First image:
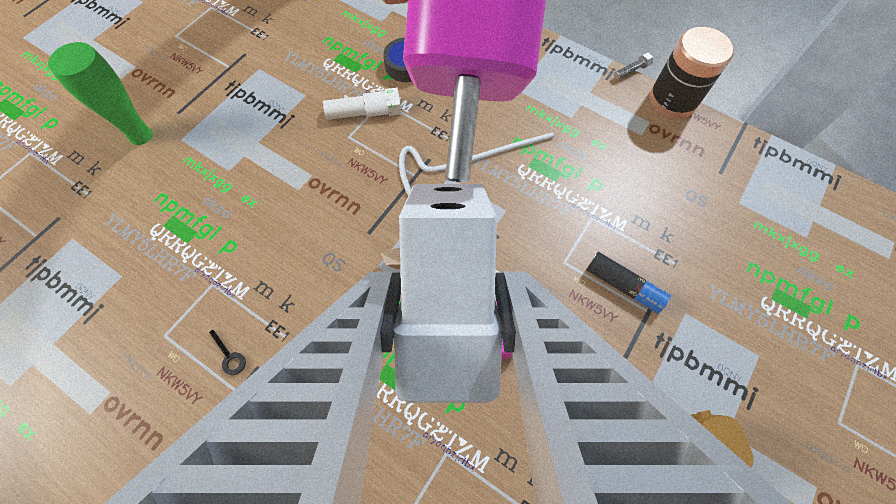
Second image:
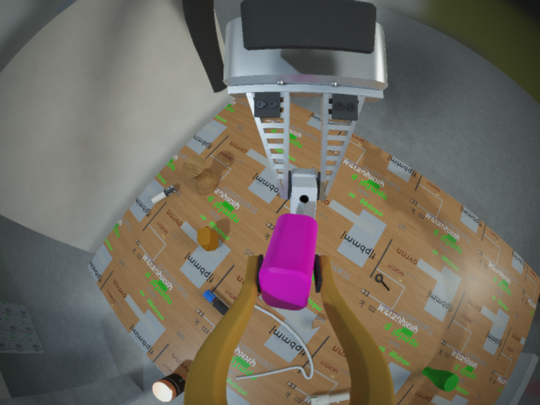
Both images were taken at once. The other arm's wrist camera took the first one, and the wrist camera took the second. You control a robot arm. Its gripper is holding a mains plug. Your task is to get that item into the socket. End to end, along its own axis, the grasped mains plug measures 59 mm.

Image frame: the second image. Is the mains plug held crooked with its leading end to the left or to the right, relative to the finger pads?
Right
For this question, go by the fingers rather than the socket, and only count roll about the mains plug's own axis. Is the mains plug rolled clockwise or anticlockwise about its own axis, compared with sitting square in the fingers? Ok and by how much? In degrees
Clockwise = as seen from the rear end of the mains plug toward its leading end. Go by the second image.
0°
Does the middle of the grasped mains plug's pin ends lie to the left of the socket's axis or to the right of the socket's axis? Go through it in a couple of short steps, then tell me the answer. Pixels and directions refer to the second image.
Leading end at [300, 216], socket at [303, 212]
Gap along the axis ≈ 2.8 mm
Pushed straight in, it lands at [300, 214]
Its miss has a component of 2.6 px to the left
Scale that way ≈ 1.53 px/mm
Offset = 2.6 / 1.53 = 1.7 mm
=> Left
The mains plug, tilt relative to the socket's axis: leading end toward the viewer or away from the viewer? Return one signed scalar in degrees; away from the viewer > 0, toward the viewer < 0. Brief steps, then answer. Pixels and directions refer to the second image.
Leading end at [300, 216]
50 mm back along its center line: [287, 279]
If it were straight, that would be at [299, 271]
The difference has a component of 8.8 px away from the viewer
At about 1.46 px/mm, that's 8.8 / 1.46 = 6.0 mm
Its rear end leans asin(6.0 / 50) = 7° that way, so its leading end points toward the viewer
=> -7
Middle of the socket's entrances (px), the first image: [448, 196]
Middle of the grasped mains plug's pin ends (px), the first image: [456, 181]
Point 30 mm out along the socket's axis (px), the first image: [448, 29]
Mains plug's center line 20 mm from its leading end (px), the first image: [468, 75]
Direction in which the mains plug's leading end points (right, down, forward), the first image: [-0.11, 0.98, 0.16]
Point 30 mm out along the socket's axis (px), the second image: [303, 239]
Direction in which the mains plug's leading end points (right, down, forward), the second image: [0.21, -0.54, 0.82]
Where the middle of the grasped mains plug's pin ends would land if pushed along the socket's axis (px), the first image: [456, 195]
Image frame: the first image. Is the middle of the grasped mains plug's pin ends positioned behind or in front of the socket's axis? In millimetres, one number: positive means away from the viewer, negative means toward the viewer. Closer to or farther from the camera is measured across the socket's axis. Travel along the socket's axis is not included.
1.8
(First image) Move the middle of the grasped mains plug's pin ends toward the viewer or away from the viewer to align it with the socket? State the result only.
Toward
